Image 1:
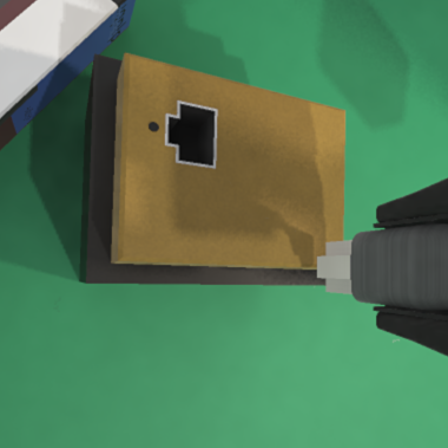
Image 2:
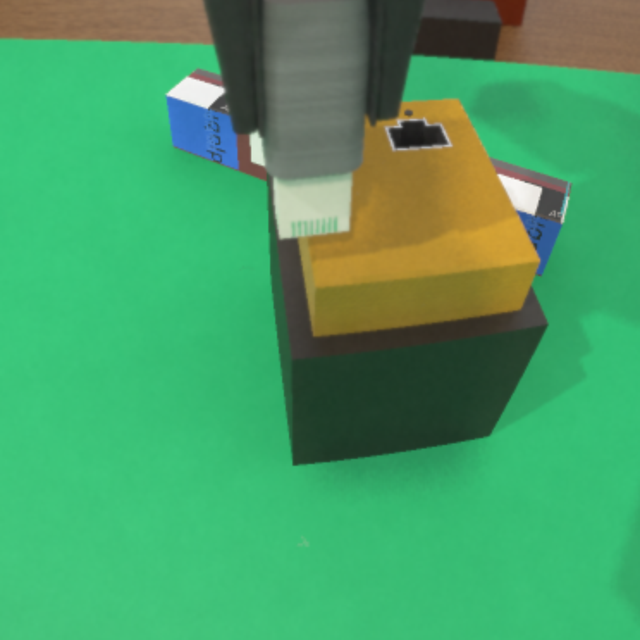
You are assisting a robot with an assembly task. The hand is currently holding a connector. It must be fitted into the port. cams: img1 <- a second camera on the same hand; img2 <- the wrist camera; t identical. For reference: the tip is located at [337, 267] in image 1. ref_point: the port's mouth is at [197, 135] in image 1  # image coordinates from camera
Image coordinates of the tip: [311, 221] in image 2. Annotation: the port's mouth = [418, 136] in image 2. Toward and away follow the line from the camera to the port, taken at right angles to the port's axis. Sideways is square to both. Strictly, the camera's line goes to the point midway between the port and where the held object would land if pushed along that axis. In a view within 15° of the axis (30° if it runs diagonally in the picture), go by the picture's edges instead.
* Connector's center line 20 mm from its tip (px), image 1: [386, 267]
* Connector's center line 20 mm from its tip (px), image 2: [311, 128]
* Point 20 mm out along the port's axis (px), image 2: [429, 59]
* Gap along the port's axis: 8.3 mm
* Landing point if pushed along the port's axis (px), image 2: [310, 254]
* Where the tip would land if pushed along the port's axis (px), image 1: [321, 267]

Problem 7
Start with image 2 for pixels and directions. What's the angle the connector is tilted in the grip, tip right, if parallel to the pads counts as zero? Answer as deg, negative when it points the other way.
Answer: 0

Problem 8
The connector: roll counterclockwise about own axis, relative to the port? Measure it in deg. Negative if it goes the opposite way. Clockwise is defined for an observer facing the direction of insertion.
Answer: +2

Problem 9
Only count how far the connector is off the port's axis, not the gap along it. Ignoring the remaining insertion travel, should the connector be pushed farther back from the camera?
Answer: Yes.

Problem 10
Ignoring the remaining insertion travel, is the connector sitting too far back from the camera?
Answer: No.

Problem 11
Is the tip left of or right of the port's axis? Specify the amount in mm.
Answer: Left, 18.7 mm

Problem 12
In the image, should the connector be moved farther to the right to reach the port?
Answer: Yes

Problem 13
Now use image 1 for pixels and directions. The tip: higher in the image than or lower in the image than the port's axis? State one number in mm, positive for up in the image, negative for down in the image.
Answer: -38.4
